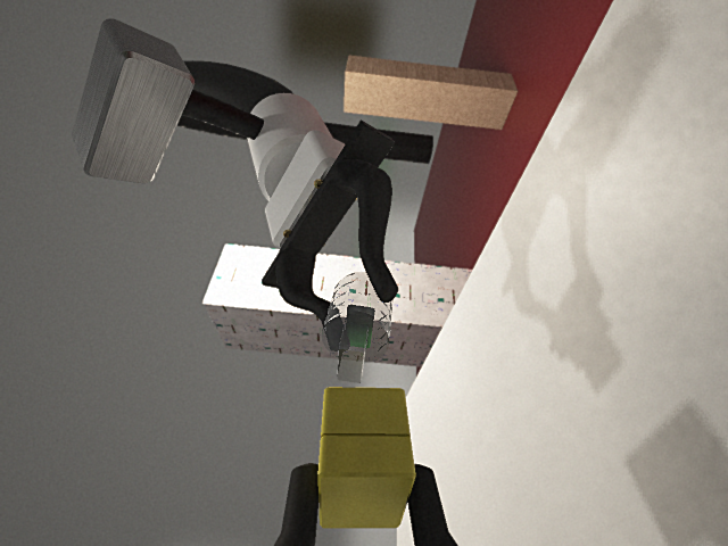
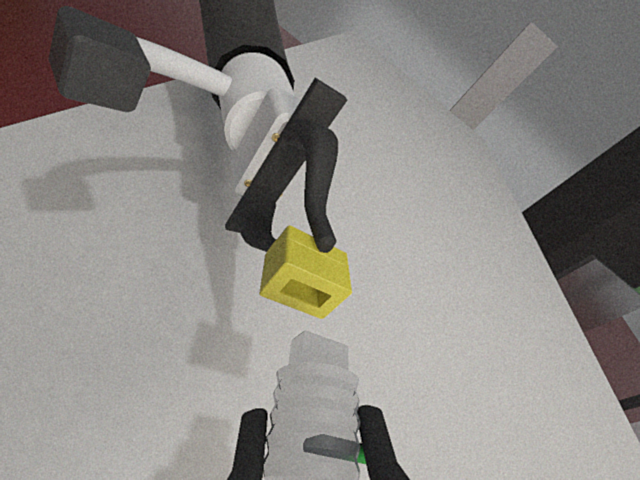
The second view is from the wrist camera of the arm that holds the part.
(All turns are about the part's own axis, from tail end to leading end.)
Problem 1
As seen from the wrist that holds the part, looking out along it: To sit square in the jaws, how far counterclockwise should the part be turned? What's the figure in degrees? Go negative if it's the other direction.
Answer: 29
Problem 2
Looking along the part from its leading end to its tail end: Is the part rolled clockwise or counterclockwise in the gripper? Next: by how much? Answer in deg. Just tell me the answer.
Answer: 29° counterclockwise
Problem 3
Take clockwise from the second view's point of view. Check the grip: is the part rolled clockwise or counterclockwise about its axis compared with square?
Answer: clockwise
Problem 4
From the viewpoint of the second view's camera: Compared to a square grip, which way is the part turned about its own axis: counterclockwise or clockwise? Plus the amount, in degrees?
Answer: 29° clockwise
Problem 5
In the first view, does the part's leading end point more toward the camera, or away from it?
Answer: toward
